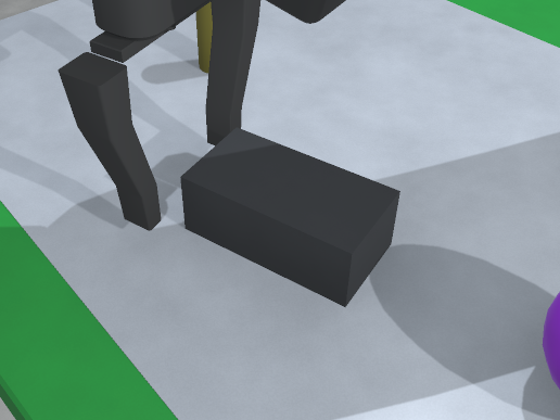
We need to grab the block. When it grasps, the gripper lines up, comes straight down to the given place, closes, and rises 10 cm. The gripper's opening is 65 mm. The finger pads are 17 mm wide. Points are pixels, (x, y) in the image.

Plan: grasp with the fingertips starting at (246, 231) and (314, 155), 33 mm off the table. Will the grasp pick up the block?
Yes
